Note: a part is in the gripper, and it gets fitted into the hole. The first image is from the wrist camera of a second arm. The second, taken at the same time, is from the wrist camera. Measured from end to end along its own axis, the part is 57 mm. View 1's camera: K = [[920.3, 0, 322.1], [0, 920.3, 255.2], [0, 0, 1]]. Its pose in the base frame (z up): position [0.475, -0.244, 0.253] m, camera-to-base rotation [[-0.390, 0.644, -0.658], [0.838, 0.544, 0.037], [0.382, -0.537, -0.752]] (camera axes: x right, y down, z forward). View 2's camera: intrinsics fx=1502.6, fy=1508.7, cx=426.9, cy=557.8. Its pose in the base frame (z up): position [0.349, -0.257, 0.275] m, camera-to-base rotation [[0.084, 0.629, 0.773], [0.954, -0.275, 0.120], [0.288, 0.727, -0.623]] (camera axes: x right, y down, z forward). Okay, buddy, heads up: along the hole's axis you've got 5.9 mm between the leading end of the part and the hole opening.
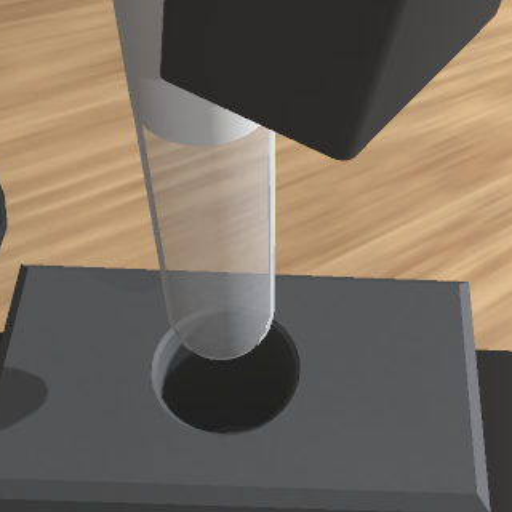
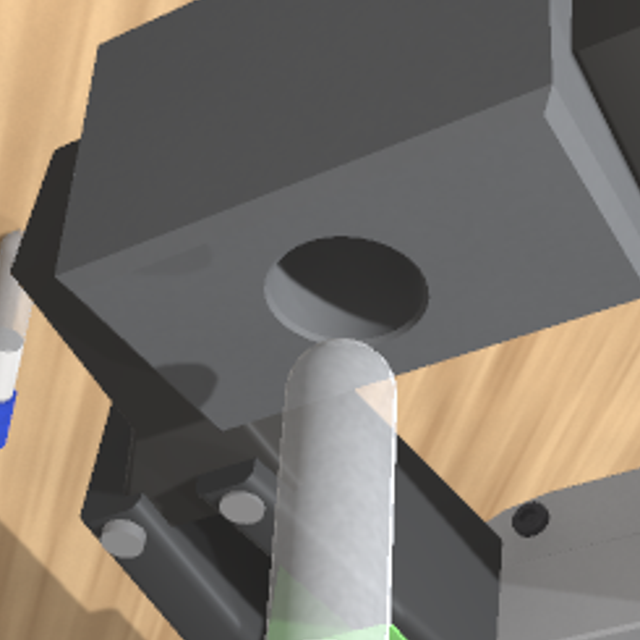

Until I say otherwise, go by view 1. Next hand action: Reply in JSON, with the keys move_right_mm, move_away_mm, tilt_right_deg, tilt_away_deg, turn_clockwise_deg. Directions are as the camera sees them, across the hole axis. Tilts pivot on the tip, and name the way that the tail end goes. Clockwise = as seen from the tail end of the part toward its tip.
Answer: {"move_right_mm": 0.0, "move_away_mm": 0.0, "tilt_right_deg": 0, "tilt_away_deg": 0, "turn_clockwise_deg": 0}
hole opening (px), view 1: (226, 367)
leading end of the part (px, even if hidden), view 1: (223, 333)
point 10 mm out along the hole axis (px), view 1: (221, 307)
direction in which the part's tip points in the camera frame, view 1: [-0.04, 0.59, 0.81]
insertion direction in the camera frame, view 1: [-0.04, 0.59, 0.81]
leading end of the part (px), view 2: (343, 351)
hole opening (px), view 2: (346, 294)
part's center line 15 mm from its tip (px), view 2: (334, 511)
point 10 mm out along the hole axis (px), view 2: (341, 392)
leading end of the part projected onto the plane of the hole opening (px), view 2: (346, 294)
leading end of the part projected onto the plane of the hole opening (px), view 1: (226, 367)
